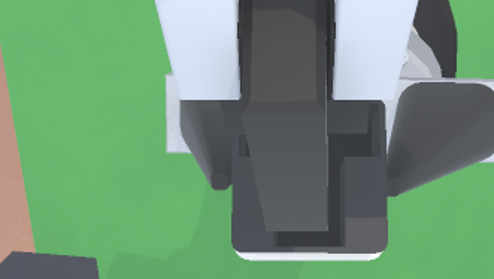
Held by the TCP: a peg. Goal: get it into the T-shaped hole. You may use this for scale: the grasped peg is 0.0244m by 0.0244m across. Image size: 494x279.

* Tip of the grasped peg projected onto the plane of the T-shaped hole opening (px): (298, 173)
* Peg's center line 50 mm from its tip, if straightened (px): (295, 133)
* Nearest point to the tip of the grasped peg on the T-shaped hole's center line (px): (310, 164)
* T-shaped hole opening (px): (309, 174)
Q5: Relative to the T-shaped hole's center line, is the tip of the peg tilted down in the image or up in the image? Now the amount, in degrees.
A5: Down, 13.6°
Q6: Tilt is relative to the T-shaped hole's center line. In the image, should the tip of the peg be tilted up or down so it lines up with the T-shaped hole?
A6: up
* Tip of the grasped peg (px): (297, 164)
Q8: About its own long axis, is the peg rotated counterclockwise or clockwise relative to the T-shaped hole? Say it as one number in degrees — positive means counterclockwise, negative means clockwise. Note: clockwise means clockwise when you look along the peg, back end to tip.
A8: 0.0
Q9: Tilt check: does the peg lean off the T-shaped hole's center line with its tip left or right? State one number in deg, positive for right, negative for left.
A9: +1.3
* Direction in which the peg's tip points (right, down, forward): [0.04, 0.42, 0.91]
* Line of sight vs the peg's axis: 18.2°
